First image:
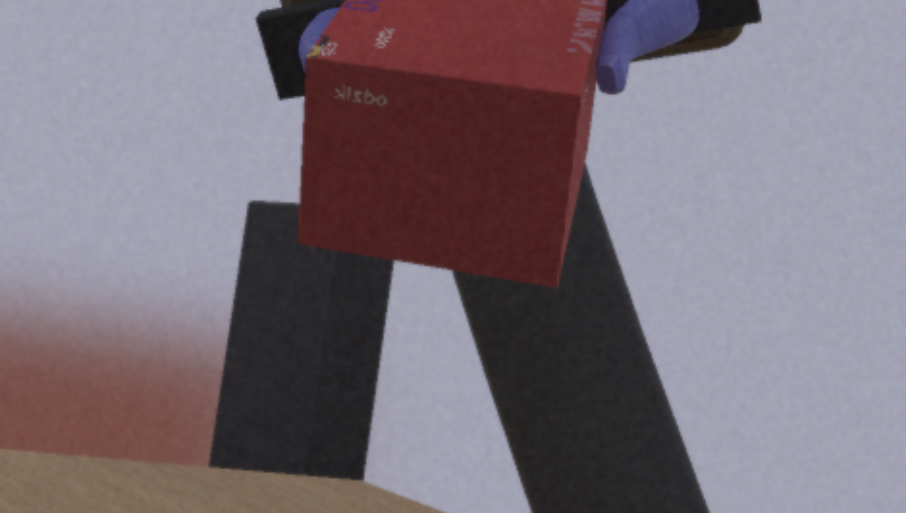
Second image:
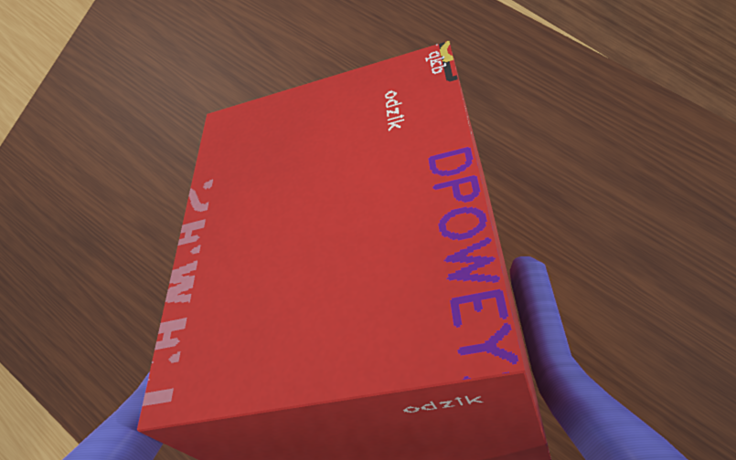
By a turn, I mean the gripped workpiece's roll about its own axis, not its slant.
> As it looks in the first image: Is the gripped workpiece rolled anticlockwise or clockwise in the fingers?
Clockwise
